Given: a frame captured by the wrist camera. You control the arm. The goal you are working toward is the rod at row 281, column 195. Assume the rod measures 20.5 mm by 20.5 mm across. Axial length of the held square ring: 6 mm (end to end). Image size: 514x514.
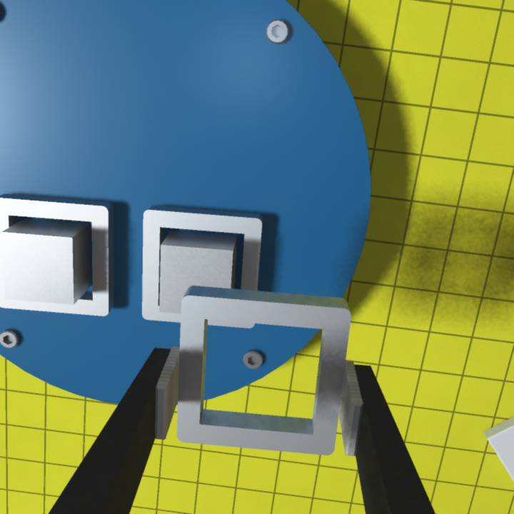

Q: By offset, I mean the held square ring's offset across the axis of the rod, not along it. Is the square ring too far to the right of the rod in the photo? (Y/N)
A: Y
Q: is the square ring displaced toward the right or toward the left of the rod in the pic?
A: toward the right
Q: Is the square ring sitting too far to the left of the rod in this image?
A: No
